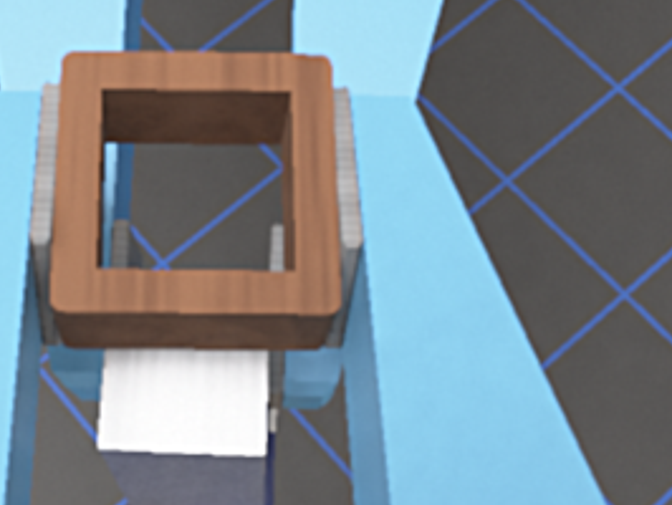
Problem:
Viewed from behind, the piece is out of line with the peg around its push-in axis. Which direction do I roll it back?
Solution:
Clockwise

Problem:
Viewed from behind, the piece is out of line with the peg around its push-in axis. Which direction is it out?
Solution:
Counterclockwise

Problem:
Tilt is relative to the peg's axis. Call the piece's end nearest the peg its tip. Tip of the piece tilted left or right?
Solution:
Left

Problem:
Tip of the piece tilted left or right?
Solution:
Left

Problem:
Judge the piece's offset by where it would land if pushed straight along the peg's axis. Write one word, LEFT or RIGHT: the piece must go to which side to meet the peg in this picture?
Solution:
LEFT

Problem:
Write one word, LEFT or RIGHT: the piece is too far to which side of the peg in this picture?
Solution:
RIGHT

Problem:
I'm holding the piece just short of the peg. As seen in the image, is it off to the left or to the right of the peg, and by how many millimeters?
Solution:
To the right, 3 mm

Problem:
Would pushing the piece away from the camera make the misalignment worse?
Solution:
Yes

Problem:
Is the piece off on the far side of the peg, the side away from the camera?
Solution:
Yes
